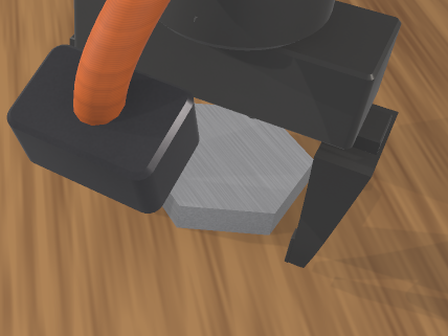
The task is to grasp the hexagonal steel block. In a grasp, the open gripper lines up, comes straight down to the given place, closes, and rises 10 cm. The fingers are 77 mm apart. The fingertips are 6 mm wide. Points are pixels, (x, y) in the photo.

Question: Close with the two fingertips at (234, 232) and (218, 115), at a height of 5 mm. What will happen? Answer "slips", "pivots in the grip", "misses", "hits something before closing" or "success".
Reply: success
